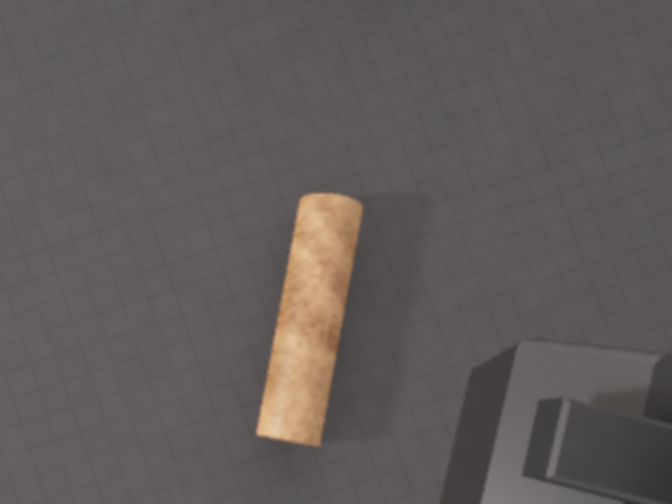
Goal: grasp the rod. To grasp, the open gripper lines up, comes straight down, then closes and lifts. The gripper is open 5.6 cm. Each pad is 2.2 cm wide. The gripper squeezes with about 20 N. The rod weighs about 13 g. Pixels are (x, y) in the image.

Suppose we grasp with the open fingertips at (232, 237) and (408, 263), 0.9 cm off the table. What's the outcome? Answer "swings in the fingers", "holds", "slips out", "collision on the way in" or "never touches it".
holds
